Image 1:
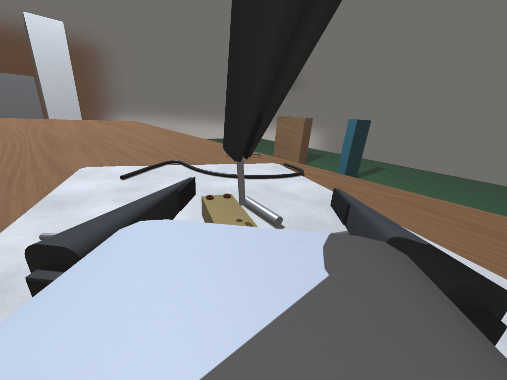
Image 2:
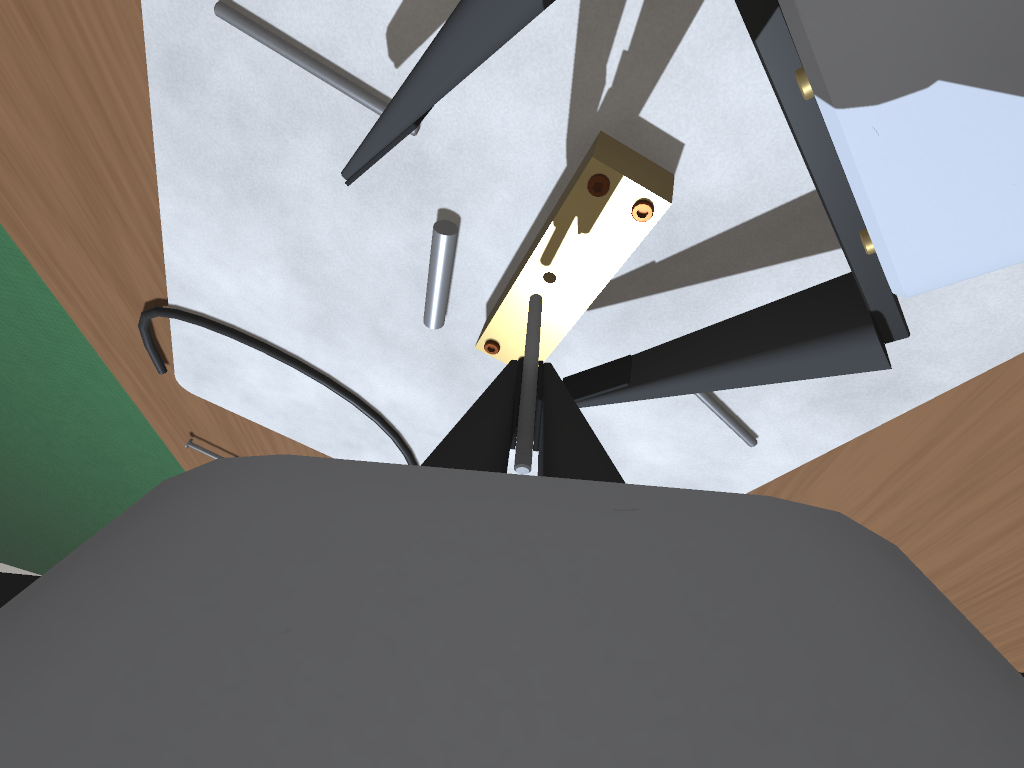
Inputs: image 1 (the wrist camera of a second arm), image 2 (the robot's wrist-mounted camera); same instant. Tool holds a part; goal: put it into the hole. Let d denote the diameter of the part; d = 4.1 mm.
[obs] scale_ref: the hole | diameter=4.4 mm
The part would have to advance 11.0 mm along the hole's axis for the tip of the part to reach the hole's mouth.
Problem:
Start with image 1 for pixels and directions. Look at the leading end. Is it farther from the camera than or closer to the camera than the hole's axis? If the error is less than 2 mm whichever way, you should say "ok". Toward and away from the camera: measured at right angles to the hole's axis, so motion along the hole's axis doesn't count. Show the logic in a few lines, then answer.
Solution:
Image 1: leading end at (242, 204), hole at (239, 220)
Image 2: leading end at (536, 298), hole at (549, 277)
Let g be the gap along the axis, d the offset away from image 1's camera, and s the offset to the right in image 1
s ≈ 1.4 mm
In image 1 it looks 10.4 mm out along the axis: 0.88 g + 0.48 d = 10.4
In image 2 it looks -2.0 mm across the axis (right is positive): -0.56 d - 0.83 s = -2.0
Solving: g = 11.0 mm, d = 1.5 mm
So: ok

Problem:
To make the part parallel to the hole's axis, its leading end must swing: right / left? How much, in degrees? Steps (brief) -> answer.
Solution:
Leading end at (242, 204)
20 mm back along its center line: (240, 175)
If it were straight, that would be at (244, 174)
The difference has a component of 3.4 px left
At about 1.66 px/mm, that's 3.4 / 1.66 = 2.0 mm
Its rear end leans asin(2.0 / 20) = 6° that way, so its leading end points right
So: Left, 6°

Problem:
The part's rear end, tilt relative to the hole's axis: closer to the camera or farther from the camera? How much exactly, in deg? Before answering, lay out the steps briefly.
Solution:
If it were straight, the part would be seen about 66° from end-on
It's seen about 59° from end-on
Its rear end leans 66 - 59 = 7° closer to the camera, so its leading end points farther from the camera
So: Closer, 7°

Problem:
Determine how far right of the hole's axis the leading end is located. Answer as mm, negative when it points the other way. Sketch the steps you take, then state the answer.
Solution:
Leading end at (242, 204), hole at (239, 220)
Gap along the axis ≈ 11.0 mm
Pushed straight in, it lands at (241, 219)
Its miss has a component of 2.2 px right
Scale that way ≈ 1.53 px/mm
Offset = 2.2 / 1.53 = 1.4 mm
So: 1.4
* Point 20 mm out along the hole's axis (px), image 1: (241, 192)
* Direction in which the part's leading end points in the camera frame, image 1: [0.03, 0.89, 0.46]
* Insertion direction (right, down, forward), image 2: [0.25, -0.72, 0.65]
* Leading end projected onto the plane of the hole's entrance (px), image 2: (543, 276)
